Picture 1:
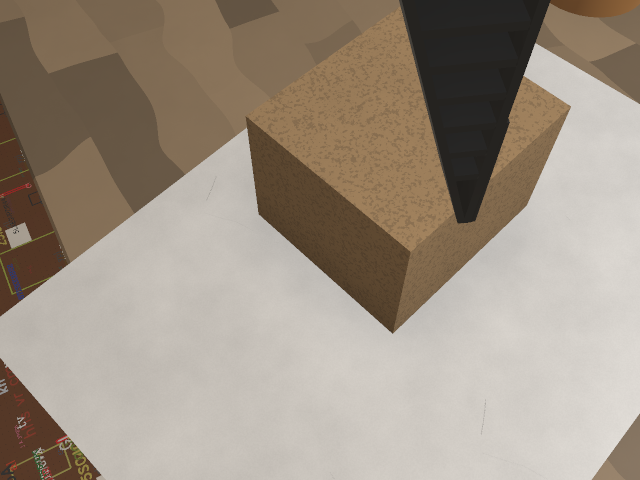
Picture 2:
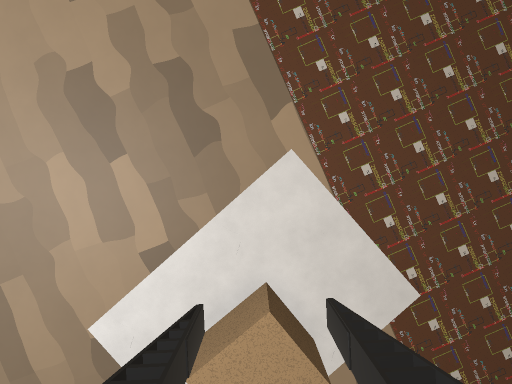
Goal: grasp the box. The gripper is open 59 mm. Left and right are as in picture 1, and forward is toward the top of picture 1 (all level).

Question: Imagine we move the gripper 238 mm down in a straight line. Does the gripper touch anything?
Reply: No.
